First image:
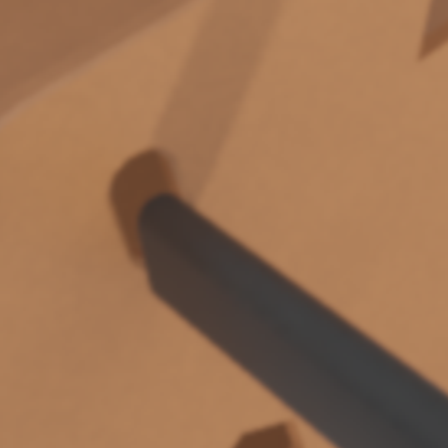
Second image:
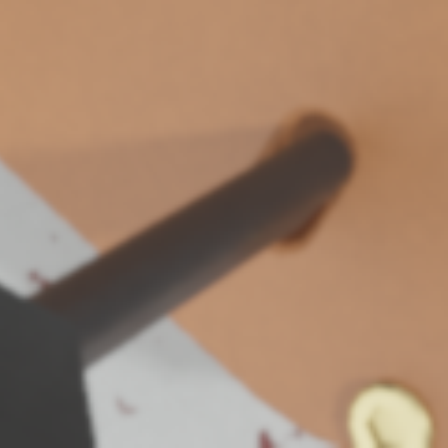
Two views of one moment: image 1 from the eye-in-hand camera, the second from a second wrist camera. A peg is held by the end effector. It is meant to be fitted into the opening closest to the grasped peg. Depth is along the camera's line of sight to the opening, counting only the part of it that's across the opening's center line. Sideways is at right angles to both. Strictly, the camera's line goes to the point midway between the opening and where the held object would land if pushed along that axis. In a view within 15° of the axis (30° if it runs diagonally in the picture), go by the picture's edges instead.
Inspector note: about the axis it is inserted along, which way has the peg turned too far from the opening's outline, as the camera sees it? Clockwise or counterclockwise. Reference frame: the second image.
clockwise
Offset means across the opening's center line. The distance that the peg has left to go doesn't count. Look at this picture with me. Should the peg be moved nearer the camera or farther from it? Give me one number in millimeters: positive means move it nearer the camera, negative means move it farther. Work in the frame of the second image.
-2 mm
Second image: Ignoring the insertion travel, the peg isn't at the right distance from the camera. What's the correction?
Move it farther from the camera.
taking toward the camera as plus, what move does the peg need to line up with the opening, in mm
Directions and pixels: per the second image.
-2 mm
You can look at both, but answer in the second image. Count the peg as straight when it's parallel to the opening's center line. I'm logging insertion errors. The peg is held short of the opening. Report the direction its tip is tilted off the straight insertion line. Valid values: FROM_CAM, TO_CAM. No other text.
TO_CAM
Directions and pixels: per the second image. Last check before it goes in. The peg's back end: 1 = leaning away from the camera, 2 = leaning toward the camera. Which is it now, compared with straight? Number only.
1
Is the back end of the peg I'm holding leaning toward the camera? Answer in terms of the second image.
No.
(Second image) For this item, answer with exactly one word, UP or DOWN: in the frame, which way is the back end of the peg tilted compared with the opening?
DOWN
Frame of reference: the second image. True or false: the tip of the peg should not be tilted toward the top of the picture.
True
